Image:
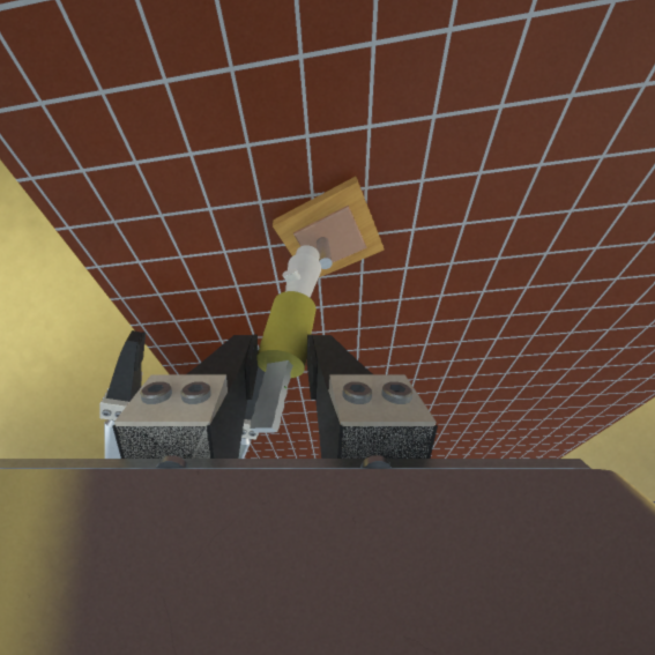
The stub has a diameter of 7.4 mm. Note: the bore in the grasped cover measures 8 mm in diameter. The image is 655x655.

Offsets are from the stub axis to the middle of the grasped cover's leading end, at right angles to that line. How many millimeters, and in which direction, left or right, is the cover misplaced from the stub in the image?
8.7 mm, left
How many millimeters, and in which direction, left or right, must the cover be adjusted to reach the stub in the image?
8.7 mm, right
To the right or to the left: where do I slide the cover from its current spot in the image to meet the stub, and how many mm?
To the right, 8.7 mm
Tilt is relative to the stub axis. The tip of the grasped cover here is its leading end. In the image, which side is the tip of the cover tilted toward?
Right
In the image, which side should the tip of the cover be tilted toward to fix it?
Left
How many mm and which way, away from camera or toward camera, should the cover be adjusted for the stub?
8.3 mm away from the camera.
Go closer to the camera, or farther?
Farther.
